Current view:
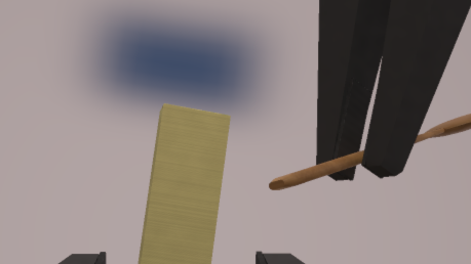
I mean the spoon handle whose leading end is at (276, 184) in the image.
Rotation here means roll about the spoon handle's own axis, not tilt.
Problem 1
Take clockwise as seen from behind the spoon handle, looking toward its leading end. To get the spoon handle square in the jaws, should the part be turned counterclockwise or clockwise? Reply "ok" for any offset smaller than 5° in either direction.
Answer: Counterclockwise
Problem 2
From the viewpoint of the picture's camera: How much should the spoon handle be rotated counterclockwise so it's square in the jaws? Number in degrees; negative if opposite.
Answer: -8.4
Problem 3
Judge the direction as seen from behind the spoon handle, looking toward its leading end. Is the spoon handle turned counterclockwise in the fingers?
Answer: No
